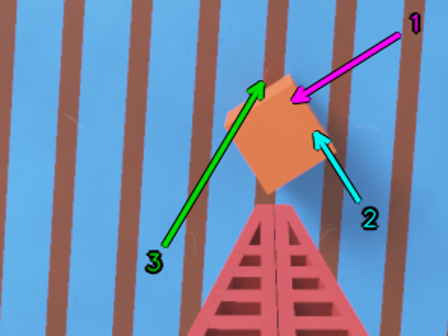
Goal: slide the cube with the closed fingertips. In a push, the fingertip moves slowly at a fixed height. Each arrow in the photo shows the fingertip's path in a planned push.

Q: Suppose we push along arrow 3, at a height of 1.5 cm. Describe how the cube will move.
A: It slides, and turns clockwise by about 35° (seen from above).
